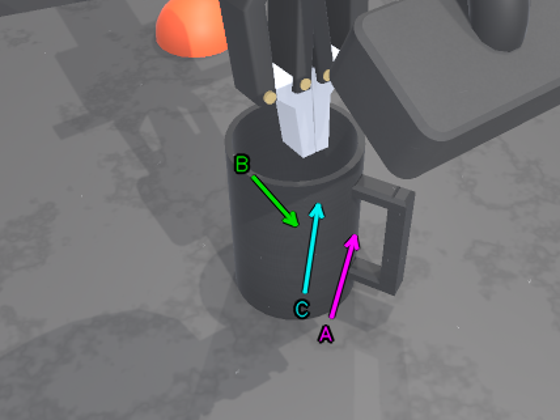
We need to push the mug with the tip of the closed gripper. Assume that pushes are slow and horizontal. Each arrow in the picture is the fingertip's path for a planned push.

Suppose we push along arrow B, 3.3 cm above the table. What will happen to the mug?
It slides along with almost no turn.
